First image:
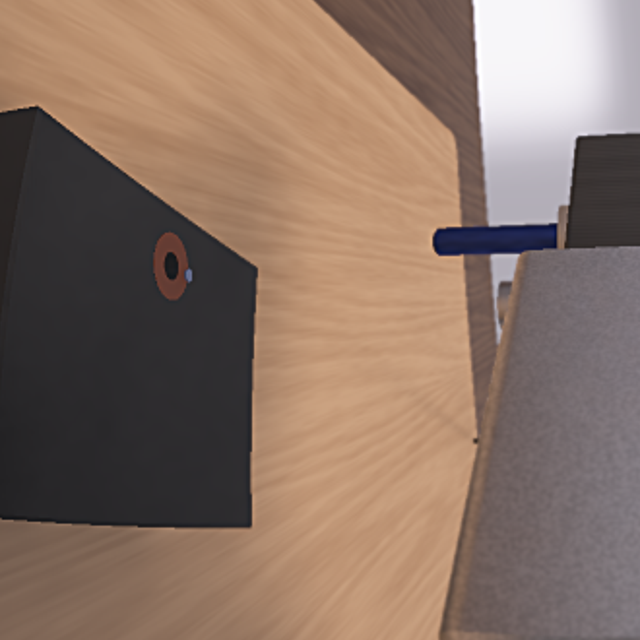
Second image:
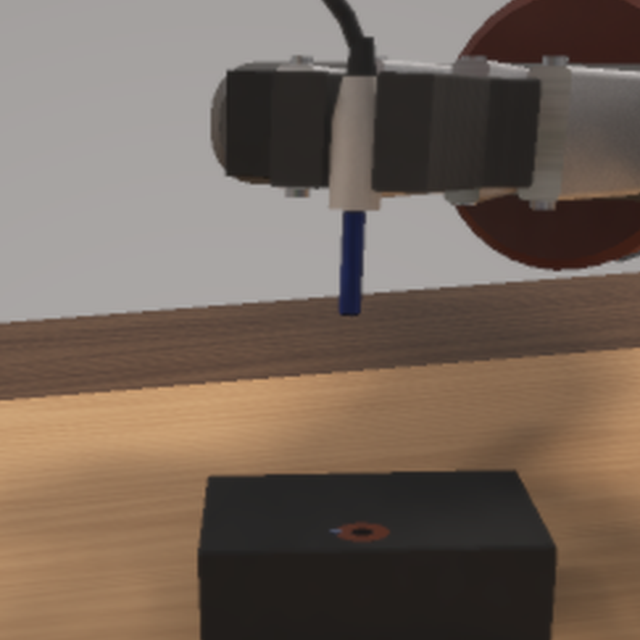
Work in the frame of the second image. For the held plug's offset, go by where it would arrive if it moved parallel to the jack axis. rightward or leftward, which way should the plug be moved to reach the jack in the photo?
rightward
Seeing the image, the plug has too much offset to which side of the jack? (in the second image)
The left
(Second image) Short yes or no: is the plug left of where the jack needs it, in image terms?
Yes
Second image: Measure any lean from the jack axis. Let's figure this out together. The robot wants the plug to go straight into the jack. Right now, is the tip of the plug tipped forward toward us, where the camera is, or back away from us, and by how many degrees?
Forward toward us, 4 degrees.
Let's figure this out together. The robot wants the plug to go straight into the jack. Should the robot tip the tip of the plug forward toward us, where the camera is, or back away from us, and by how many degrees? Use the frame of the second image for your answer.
Back away from us, 4 degrees.
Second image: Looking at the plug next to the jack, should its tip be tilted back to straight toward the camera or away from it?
Its tip should be tilted back away from the camera.
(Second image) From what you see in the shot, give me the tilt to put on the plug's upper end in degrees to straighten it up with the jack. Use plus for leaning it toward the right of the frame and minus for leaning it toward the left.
-2°
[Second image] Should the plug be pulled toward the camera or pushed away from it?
pushed
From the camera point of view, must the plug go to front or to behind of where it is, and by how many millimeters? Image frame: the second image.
To behind, 2.1 mm
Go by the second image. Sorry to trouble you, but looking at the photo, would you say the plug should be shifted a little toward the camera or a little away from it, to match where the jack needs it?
away
